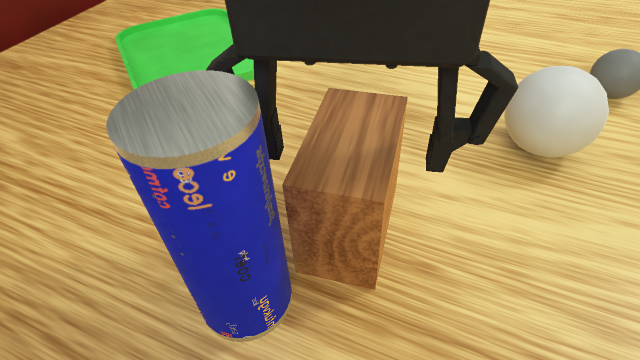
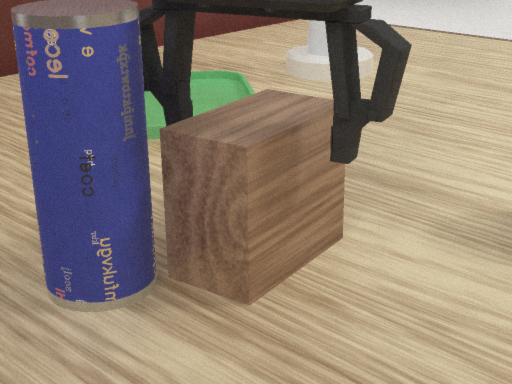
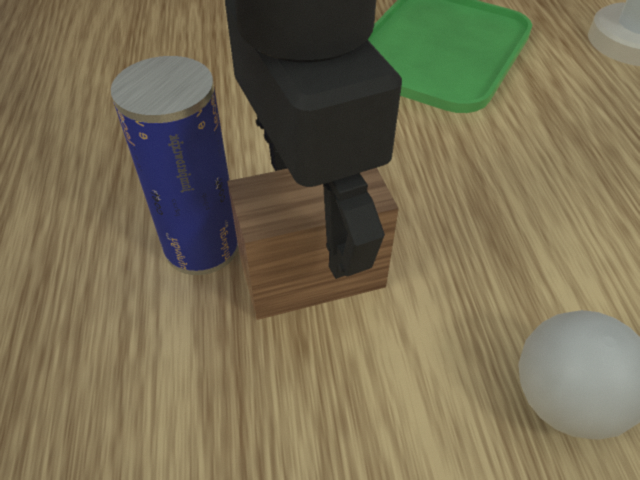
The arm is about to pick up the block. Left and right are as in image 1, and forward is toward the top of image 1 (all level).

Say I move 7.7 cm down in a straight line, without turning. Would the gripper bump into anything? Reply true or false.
true
